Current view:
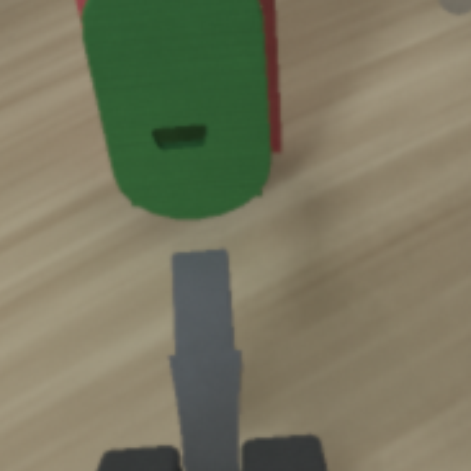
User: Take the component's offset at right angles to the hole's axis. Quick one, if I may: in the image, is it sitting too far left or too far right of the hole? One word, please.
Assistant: right

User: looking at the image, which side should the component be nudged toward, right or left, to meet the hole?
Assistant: left

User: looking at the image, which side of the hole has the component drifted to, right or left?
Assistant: right

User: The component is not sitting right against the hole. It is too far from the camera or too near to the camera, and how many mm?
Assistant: Too near to the camera, by 1.2 mm.

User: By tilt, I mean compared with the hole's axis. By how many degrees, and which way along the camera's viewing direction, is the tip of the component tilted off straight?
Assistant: 6° toward the camera

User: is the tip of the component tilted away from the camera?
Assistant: no
